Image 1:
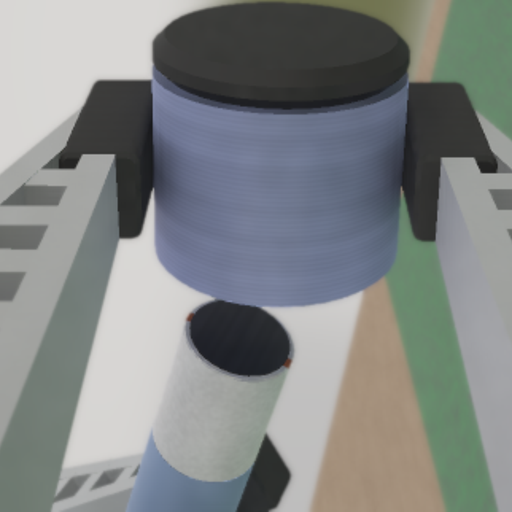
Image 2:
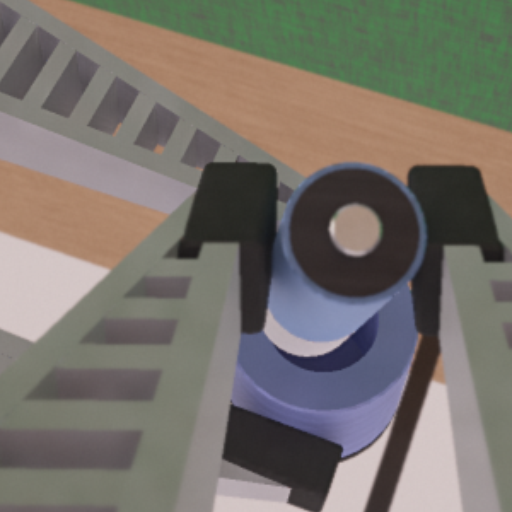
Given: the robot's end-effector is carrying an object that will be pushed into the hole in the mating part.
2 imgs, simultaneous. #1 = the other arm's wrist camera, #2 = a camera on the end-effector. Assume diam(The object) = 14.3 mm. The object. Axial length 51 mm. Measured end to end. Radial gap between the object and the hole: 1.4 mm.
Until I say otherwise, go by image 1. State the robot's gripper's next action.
Tilt the object's back end 14° right and 9° toward the camera, pivoting on its tip. Shift the object 4.1 mm right and 1.5 mm away from the camera. Then guide it straight in.
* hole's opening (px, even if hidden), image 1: [275, 243]
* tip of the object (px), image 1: [240, 336]
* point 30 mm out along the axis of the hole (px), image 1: [270, 448]
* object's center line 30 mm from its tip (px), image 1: [184, 498]
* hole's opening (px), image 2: [322, 318]
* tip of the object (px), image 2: [307, 305]
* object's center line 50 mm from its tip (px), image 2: [354, 231]
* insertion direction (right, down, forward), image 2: [-0.07, 0.55, 0.83]
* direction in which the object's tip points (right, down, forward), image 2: [-0.13, 0.29, 0.95]
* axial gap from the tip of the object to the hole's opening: 12.1 mm
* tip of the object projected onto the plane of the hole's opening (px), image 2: [304, 339]
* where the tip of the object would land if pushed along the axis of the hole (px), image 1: [241, 249]
